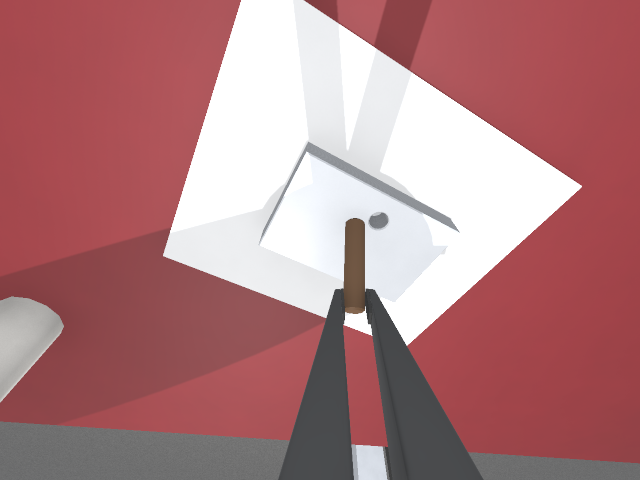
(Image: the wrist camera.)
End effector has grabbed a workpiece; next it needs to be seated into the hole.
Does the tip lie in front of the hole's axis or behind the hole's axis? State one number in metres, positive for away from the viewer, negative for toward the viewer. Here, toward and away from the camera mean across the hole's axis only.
-0.0049
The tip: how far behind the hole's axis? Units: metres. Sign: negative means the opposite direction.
-0.0049
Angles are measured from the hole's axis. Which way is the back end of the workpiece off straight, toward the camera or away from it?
Away from the camera, by 29°.
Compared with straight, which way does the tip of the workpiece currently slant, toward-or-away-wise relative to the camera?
Toward the camera
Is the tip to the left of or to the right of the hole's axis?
Left
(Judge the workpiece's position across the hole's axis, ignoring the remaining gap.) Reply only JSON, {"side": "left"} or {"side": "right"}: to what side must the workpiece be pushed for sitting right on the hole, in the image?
{"side": "right"}
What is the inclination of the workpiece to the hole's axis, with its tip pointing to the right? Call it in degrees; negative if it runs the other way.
11
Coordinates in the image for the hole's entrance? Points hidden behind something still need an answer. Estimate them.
[379, 221]
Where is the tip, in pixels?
[355, 221]
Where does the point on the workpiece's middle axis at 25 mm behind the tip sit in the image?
[354, 260]
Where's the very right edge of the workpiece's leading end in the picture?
[362, 221]
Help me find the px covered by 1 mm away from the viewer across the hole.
1.4
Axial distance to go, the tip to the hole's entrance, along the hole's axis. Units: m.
0.0026 m
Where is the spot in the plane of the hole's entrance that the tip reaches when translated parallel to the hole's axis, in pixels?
[354, 219]
